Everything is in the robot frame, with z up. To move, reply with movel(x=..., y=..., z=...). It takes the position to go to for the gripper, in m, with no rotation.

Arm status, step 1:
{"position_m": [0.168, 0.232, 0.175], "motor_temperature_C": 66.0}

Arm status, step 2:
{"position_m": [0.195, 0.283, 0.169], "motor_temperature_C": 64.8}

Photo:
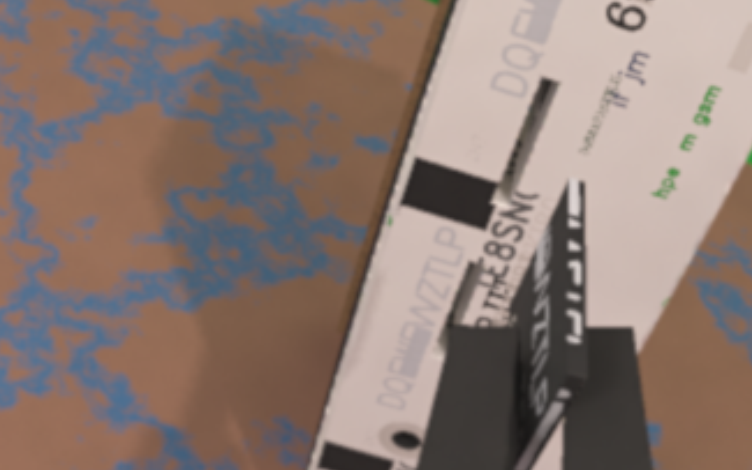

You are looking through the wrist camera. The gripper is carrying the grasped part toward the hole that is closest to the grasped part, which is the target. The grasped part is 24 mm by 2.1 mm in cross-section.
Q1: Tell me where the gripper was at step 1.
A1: [0.168, 0.232, 0.175]
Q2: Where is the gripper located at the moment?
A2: [0.195, 0.283, 0.169]
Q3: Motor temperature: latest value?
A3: 64.8 C
